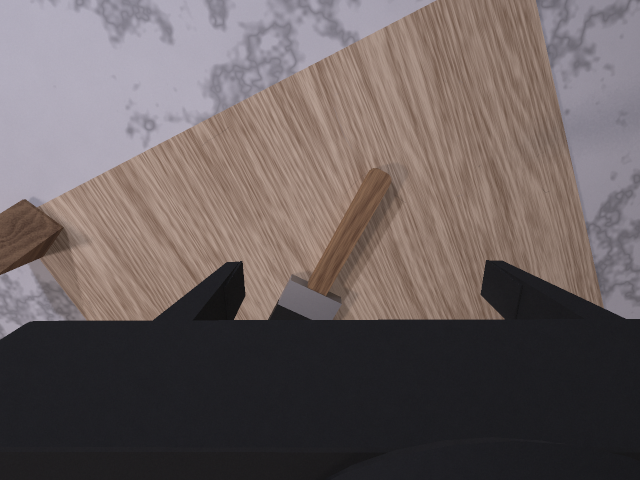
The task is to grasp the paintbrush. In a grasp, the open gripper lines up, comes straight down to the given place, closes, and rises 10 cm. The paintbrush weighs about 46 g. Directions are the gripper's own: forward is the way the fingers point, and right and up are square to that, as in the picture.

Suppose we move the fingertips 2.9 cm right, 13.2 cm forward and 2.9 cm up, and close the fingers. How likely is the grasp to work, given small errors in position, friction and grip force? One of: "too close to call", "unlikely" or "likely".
too close to call
